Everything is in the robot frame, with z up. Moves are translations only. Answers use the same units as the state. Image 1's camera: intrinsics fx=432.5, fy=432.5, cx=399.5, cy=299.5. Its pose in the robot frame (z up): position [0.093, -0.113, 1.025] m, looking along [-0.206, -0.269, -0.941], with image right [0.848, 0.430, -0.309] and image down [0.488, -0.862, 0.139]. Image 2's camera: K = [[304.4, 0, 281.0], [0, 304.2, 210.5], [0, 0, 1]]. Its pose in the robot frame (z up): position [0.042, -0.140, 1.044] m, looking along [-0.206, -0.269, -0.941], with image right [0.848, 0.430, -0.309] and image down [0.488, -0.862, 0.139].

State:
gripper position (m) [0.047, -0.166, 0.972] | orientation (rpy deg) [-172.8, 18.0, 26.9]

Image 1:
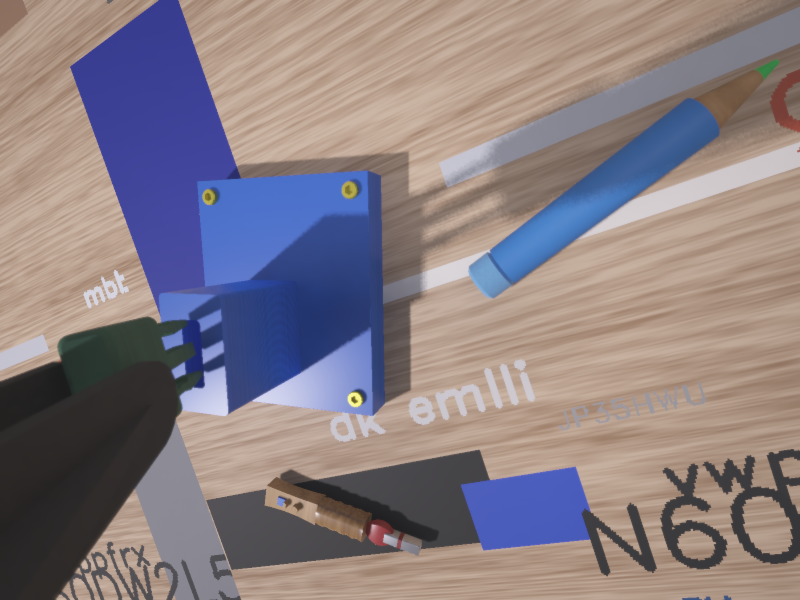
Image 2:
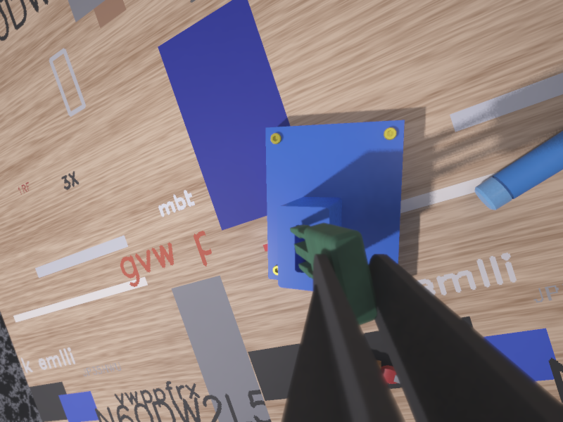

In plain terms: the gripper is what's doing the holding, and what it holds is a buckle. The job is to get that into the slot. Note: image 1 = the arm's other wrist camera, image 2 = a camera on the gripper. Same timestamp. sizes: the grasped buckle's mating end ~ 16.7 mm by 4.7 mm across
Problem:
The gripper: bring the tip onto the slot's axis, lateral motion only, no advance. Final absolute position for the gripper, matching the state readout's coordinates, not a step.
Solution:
[0.048, -0.167, 0.972]
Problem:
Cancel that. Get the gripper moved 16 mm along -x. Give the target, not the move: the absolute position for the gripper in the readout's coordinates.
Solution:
[0.031, -0.166, 0.972]
